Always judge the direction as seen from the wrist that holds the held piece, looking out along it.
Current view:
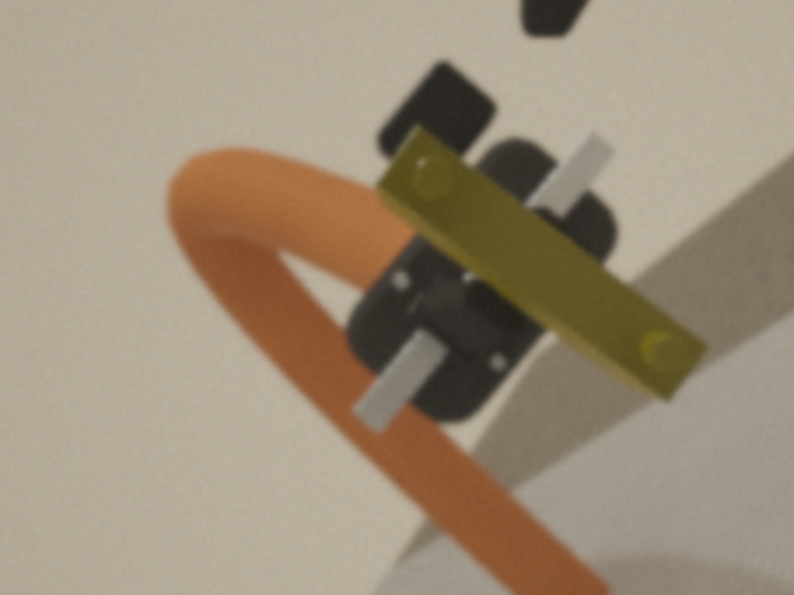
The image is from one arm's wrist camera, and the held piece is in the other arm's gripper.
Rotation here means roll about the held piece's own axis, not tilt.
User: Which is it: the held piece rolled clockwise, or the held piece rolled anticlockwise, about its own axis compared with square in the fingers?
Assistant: Clockwise

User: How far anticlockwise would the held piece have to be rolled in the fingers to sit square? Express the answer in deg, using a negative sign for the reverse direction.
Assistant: 4

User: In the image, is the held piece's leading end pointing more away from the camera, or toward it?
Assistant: Toward
